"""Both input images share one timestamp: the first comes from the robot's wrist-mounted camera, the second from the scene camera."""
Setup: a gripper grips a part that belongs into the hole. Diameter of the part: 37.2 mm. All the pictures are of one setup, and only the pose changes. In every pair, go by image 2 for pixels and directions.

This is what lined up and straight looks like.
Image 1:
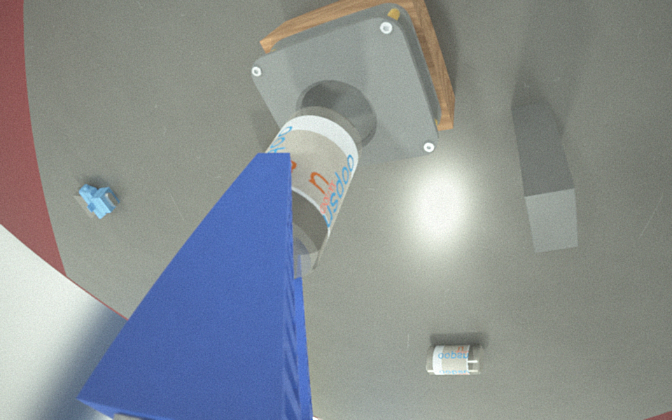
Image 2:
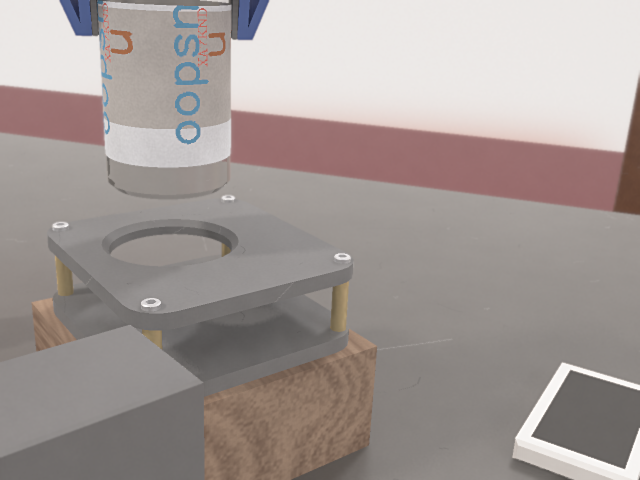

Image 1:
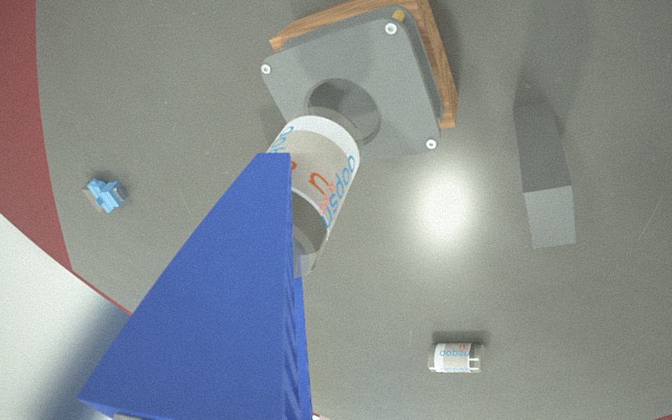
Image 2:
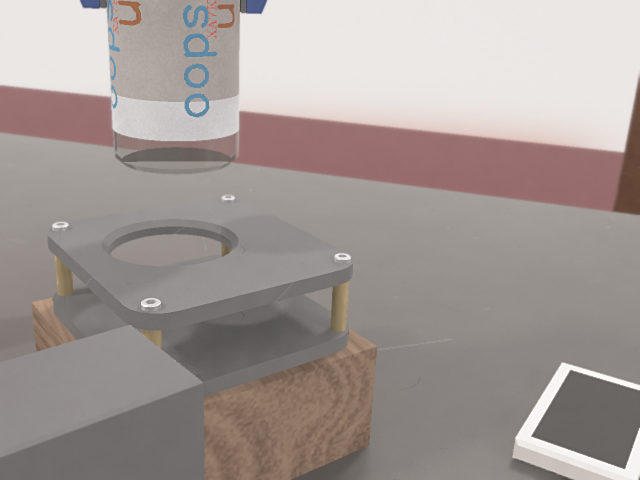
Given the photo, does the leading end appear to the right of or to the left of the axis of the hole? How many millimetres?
2.5 mm right
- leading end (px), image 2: x=177, y=159
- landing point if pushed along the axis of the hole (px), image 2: x=179, y=241

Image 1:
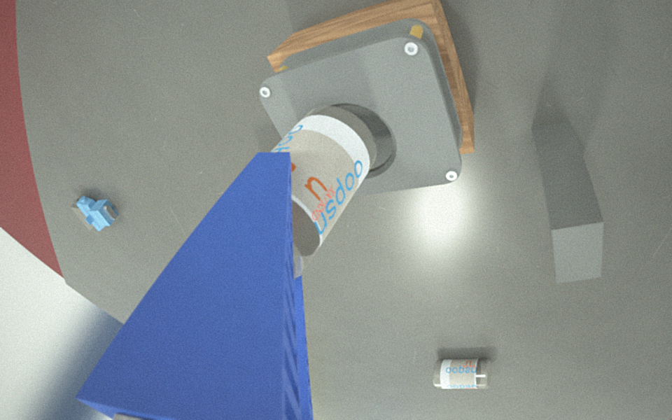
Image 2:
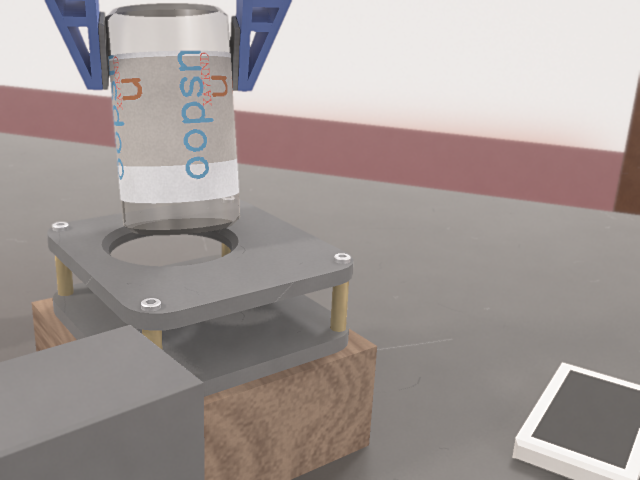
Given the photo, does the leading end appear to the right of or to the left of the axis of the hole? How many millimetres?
3.8 mm right
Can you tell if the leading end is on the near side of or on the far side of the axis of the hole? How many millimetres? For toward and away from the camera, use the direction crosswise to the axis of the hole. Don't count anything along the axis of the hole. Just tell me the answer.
4.5 mm to the far side
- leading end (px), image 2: x=182, y=226
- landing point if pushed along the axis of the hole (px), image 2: x=183, y=235

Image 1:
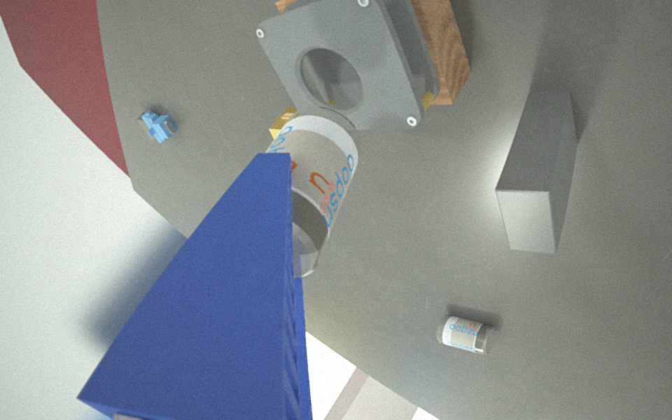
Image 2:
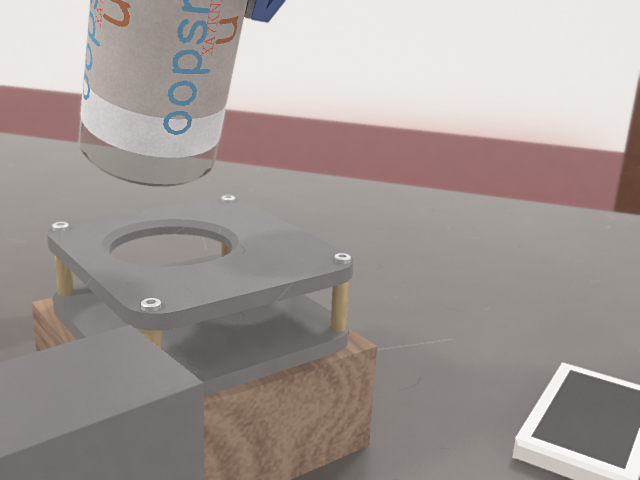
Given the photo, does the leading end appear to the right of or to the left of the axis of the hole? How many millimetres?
6.1 mm left
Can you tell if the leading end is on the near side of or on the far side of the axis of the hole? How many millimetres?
17.6 mm to the near side
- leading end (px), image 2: x=147, y=154
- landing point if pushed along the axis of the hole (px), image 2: x=151, y=262

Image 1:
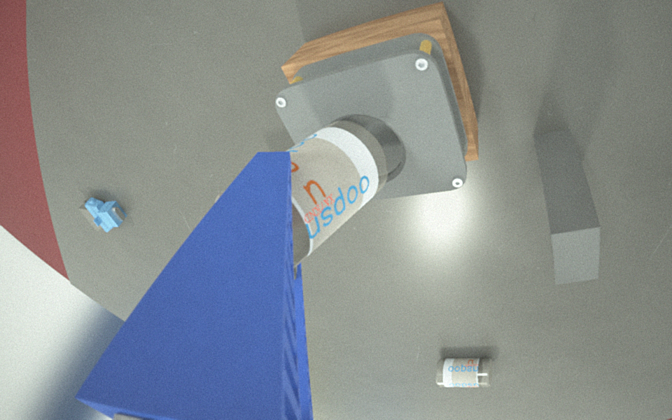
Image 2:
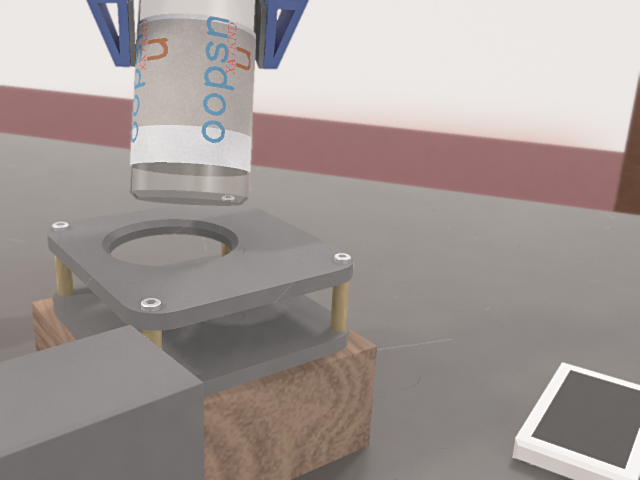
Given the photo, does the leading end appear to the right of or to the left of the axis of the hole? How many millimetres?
5.9 mm right
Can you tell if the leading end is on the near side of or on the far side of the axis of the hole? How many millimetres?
1.2 mm to the far side
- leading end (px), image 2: x=189, y=201
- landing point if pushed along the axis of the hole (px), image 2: x=190, y=239

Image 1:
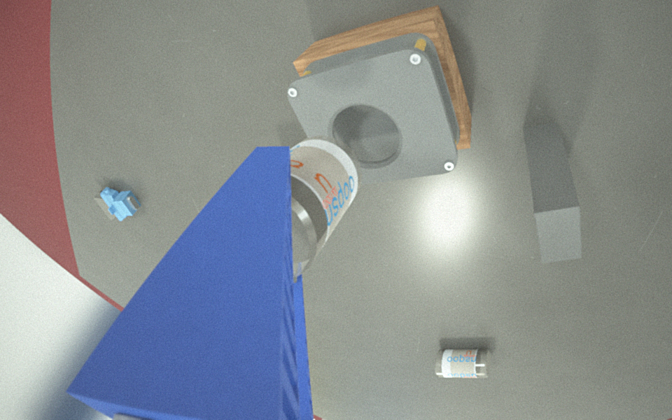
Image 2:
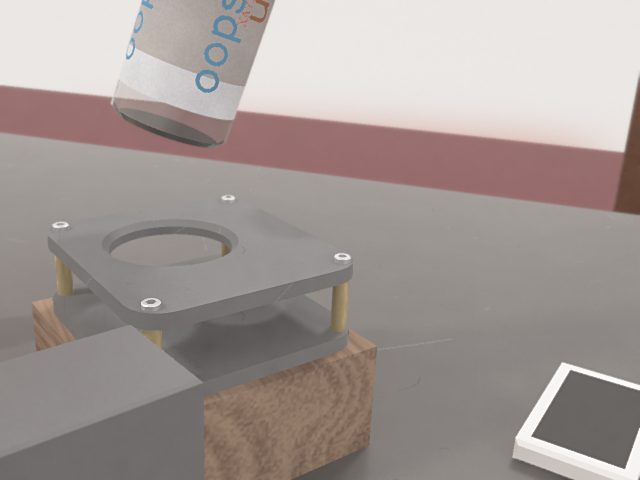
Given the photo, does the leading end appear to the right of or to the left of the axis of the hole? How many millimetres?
0.2 mm left
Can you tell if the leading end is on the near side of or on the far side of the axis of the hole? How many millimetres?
10.8 mm to the far side
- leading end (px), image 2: x=167, y=127
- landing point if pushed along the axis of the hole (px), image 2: x=170, y=229
